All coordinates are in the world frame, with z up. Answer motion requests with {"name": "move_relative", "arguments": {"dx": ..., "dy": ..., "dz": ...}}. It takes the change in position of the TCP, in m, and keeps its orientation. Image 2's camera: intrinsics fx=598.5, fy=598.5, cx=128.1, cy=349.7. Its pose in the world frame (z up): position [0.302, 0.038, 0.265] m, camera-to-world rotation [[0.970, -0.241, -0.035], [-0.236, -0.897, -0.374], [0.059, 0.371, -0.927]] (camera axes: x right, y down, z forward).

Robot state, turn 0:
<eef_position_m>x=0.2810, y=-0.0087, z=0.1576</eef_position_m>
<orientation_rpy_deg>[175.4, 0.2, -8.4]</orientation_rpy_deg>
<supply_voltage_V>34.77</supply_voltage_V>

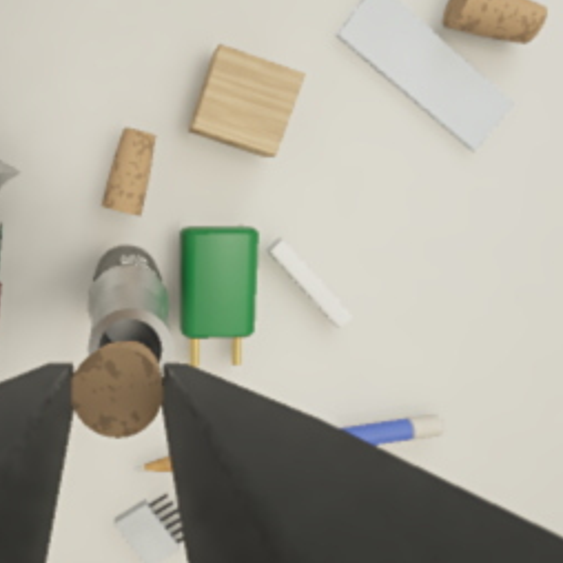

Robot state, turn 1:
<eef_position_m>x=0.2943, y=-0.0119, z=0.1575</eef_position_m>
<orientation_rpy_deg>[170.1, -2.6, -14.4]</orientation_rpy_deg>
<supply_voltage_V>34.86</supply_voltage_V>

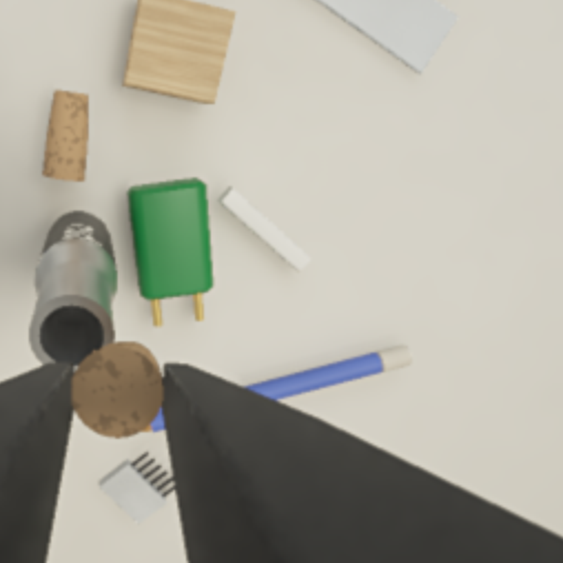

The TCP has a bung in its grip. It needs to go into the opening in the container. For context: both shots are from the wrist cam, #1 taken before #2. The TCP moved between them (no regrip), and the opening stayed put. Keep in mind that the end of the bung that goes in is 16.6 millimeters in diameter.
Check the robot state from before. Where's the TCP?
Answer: x=0.2943, y=-0.0119, z=0.1575

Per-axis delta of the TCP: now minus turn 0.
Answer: x=0.0133, y=-0.0032, z=-0.0001

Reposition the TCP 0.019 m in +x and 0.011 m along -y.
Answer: {"name": "move_relative", "arguments": {"dx": 0.0190, "dy": -0.0110, "dz": 0.0000}}
